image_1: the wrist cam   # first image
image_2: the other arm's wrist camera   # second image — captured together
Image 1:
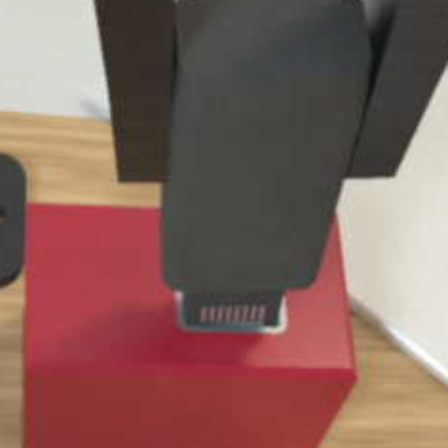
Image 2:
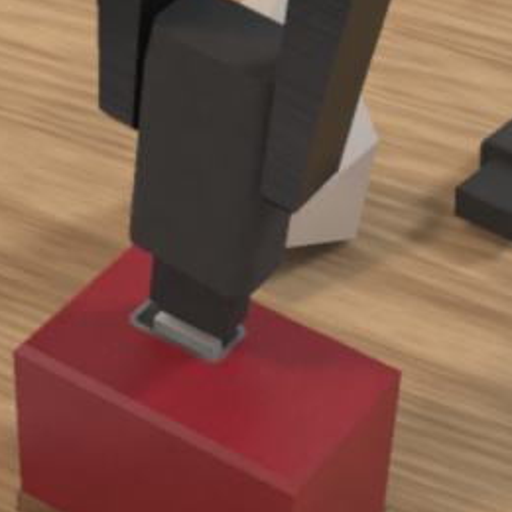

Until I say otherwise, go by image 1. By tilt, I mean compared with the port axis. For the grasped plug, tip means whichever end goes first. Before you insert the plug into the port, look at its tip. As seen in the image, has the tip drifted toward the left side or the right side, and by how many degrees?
The right side, 5 degrees
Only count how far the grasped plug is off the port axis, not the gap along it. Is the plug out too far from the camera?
No
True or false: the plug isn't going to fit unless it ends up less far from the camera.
False
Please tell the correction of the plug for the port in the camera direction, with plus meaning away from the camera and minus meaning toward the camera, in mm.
+1 mm
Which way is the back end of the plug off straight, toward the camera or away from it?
Toward the camera, by 2°.
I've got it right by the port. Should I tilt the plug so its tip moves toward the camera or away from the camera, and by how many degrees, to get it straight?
Tip toward the camera, 2°
